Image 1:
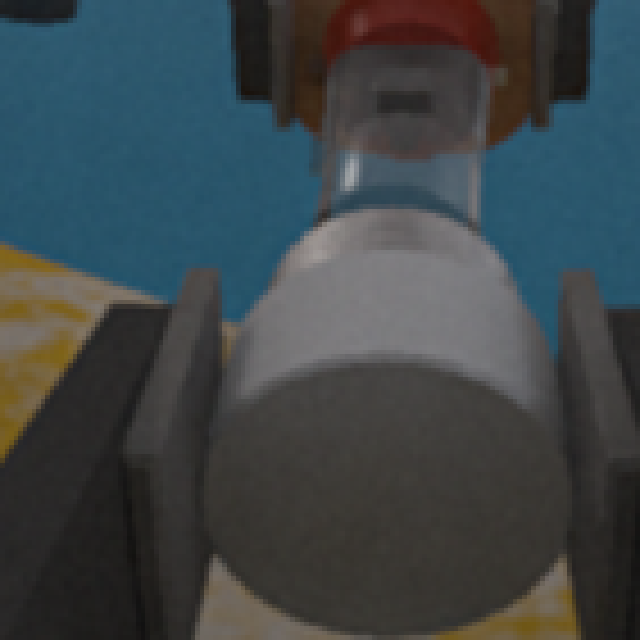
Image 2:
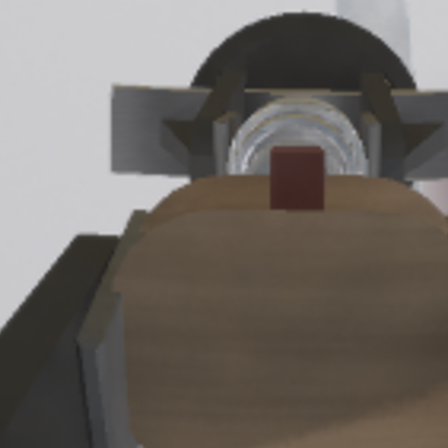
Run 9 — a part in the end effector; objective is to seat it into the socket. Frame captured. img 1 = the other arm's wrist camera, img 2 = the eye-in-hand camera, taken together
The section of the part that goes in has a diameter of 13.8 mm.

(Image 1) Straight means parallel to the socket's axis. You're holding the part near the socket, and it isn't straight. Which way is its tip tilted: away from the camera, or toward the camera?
away
